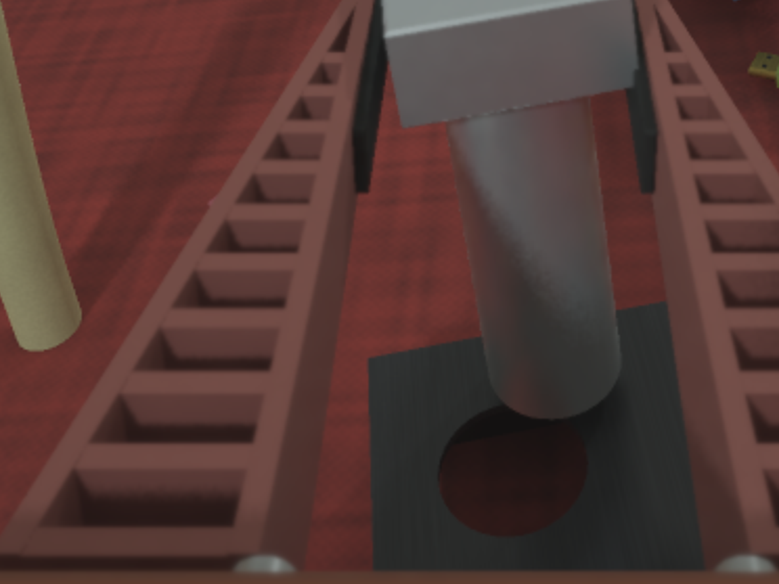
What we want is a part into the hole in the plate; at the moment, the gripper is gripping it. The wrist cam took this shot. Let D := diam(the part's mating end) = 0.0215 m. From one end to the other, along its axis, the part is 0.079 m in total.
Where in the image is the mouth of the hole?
(512, 466)
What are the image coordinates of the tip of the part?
(555, 371)
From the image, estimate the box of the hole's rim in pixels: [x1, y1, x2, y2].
[438, 403, 587, 536]
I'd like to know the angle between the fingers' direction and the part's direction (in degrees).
89.8 degrees
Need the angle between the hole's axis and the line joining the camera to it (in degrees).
39.5 degrees
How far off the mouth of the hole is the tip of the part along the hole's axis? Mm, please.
2 mm
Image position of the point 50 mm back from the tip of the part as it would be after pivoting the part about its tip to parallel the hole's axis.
(518, 120)
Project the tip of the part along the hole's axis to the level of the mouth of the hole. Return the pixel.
(557, 382)
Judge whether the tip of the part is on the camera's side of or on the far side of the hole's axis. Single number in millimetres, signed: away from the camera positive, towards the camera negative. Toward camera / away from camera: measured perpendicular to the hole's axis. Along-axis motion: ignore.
14
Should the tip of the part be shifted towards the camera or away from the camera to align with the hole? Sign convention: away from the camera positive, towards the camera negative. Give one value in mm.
-14
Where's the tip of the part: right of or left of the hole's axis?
Right
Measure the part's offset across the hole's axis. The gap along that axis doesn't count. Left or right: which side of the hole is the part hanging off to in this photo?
right
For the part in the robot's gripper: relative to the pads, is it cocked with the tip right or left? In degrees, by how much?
Right, 7.1 degrees
